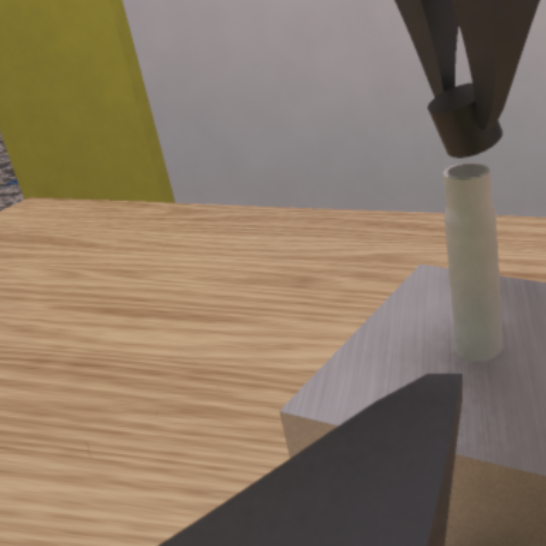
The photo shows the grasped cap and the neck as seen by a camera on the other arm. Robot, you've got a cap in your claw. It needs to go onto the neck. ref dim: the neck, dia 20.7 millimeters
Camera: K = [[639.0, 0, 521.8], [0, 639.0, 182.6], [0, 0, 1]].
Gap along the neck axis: 15 mm
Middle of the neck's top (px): (466,170)
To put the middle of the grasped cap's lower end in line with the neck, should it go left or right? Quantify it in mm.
4 mm left
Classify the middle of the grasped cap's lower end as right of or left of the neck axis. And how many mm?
4 mm right
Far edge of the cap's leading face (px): (472,129)
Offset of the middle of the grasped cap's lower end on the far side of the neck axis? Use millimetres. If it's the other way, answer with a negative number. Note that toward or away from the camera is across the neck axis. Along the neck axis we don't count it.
-5
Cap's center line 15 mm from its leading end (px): (462,111)
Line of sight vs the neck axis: 69°
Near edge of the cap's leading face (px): (477,155)
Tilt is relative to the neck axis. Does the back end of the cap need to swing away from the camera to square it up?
Yes
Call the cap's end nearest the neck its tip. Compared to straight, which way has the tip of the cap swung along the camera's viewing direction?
Away from the camera
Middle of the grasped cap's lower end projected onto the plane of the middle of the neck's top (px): (476,173)
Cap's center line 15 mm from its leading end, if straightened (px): (472,108)
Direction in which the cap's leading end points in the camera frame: [0.31, 0.81, 0.49]
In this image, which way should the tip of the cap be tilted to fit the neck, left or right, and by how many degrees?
Left, 17 degrees
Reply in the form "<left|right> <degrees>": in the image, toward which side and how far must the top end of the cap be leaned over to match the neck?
right 17
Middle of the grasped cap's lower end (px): (474,141)
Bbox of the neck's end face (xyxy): [444, 162, 489, 178]
